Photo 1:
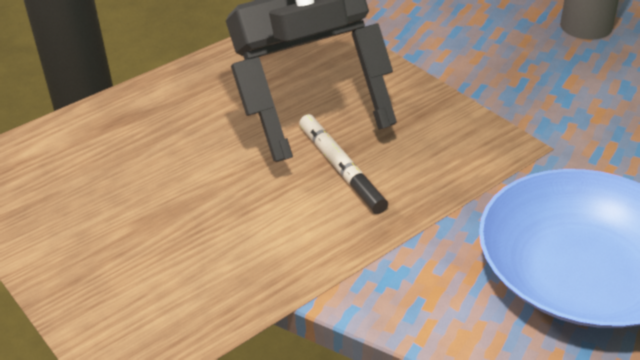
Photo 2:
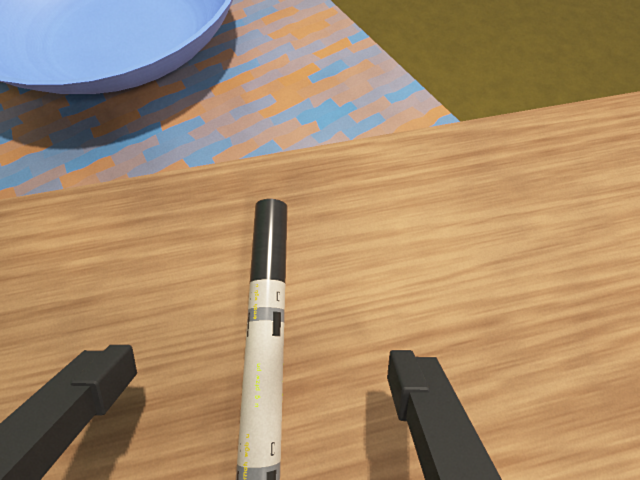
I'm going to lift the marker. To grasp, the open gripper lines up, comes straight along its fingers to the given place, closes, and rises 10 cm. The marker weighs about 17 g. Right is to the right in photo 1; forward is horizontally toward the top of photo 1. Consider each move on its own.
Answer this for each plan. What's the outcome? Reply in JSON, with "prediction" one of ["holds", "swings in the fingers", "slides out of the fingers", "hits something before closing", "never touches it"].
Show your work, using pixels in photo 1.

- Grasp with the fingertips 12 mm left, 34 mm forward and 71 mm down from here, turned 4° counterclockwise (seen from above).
Open fingertips: (285, 193) and (364, 163)
Their height above the table: -42 mm
Way in: a finger hits the table at (343, 107).
Answer: {"prediction": "hits something before closing"}

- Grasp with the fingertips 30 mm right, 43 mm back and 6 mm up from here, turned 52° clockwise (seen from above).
Open fingertips: (326, 154) and (421, 182)
Their height above the table: 35 mm
Way in: clear.
Between the pads: nothing. They close 20 mm short of it.
Answer: {"prediction": "never touches it"}
